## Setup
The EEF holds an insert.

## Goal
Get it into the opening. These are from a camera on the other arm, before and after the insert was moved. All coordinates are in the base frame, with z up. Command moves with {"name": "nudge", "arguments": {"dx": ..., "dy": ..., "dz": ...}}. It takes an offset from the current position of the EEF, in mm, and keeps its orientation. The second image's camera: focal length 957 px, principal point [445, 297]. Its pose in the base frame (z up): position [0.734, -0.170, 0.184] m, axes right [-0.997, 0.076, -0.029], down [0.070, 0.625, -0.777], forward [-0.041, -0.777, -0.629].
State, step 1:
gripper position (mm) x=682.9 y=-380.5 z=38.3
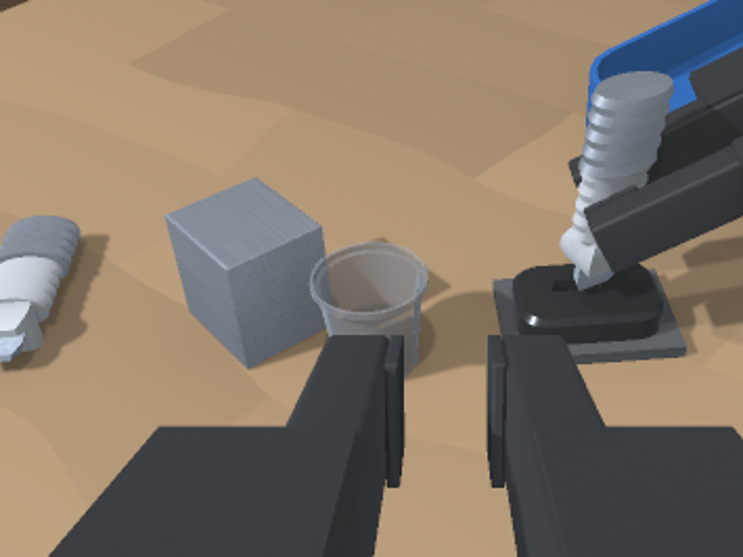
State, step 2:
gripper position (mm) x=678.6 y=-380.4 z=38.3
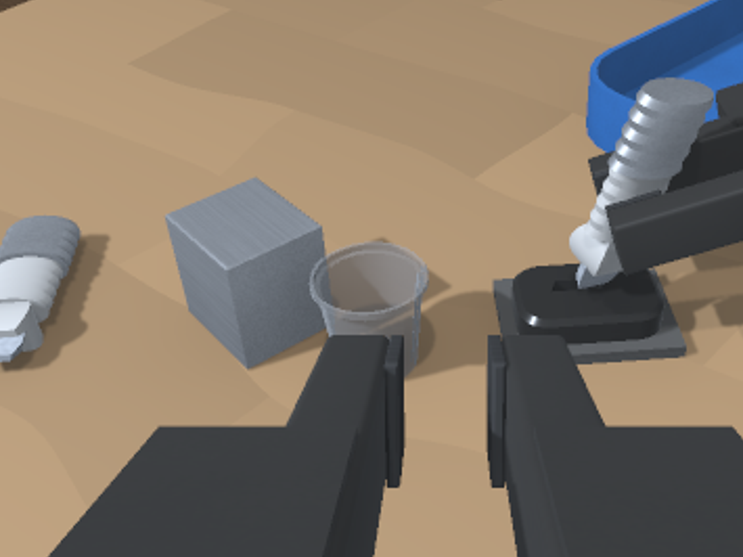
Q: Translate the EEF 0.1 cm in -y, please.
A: {"name": "nudge", "arguments": {"dx": 0.0, "dy": -1.0, "dz": 0.0}}
